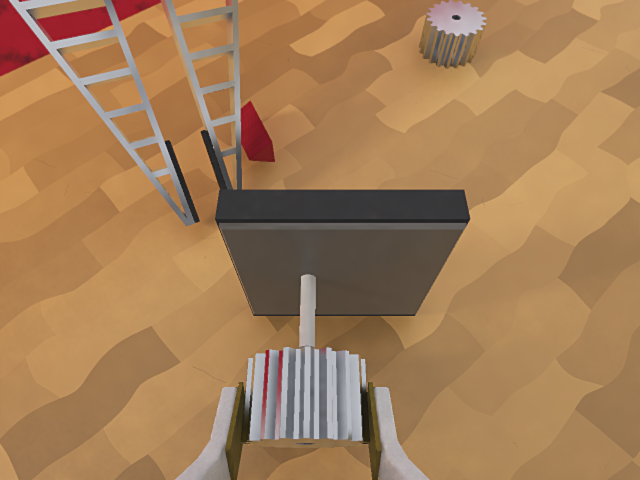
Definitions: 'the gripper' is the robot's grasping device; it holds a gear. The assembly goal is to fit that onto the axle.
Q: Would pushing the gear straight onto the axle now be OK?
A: Yes. It's lined up and straight, so push it straight on.
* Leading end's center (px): [306, 362]
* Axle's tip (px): [307, 347]
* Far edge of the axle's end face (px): [307, 350]
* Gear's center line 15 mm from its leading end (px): [306, 414]
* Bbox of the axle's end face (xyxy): [299, 345, 314, 350]
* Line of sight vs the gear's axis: 76°
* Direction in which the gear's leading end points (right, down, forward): [0.00, -0.87, 0.50]
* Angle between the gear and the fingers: 29°
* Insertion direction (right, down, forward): [0.00, -0.87, 0.50]
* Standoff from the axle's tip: 0.005 m
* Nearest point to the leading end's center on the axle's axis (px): [306, 362]
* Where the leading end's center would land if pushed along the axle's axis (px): [307, 347]
